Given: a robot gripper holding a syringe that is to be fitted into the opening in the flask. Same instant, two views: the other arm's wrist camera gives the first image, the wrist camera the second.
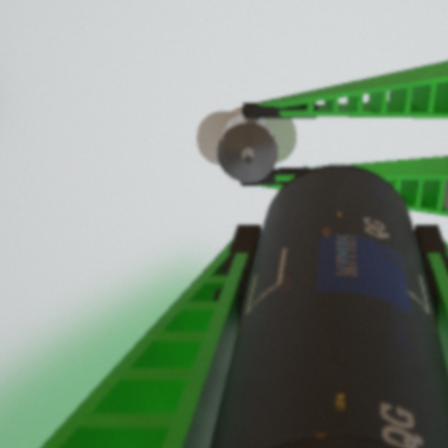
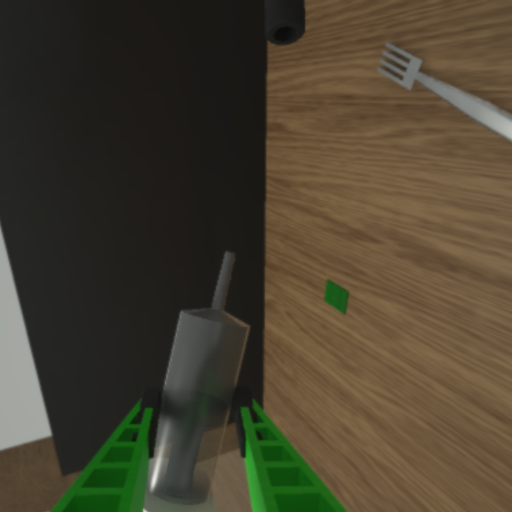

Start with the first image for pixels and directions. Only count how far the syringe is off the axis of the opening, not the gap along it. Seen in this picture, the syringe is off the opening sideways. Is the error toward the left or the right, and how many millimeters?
Toward the left, 28.8 mm

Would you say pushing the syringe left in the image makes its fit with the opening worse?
Yes

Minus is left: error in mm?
-28.8 mm

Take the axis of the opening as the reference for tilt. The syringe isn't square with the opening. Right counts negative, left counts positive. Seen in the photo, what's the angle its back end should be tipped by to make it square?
-5°

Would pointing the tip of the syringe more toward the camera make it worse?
Yes

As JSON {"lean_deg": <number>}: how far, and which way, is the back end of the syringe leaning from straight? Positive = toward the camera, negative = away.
{"lean_deg": -14}

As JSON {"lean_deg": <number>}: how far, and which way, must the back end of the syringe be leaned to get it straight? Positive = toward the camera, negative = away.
{"lean_deg": 14}

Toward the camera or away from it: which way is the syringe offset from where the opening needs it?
Away

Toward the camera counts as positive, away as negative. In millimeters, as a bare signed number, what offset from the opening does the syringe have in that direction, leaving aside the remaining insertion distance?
-16.0

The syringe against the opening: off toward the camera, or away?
away
